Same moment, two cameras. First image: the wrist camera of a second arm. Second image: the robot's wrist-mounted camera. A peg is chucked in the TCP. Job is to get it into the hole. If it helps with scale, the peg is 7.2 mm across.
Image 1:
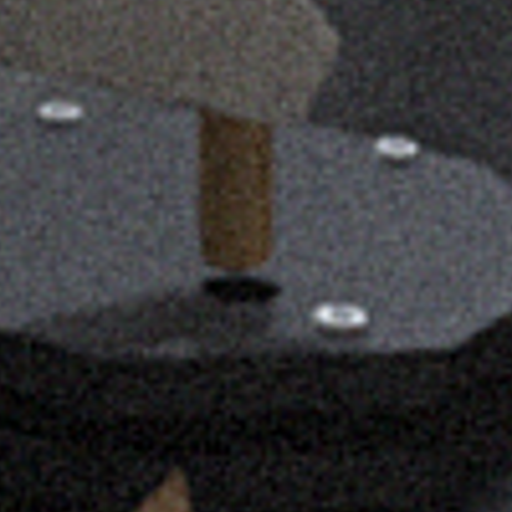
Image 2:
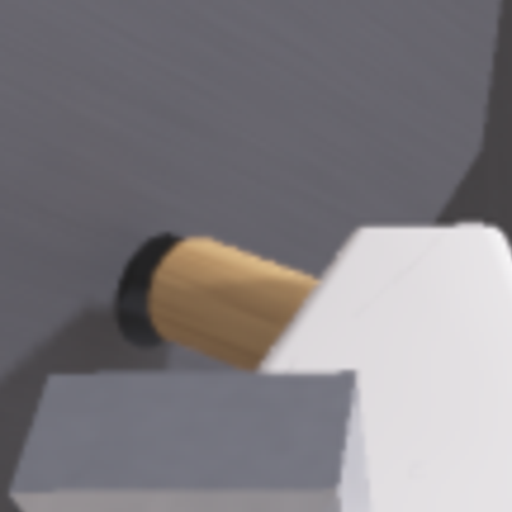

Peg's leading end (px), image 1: [236, 262]
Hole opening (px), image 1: [241, 288]
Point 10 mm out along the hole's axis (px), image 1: [248, 189]
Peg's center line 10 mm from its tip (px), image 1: [235, 163]
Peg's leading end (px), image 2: [180, 286]
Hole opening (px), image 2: [157, 291]
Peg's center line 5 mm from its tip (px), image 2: [234, 307]
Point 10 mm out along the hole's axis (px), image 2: [271, 330]
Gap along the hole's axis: 2 mm
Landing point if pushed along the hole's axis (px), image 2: [154, 278]
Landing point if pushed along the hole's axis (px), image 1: [234, 285]
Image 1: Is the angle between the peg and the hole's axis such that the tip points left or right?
Right
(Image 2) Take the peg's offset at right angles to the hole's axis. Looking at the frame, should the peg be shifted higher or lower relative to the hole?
Lower
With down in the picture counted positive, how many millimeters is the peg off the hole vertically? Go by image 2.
-1 mm
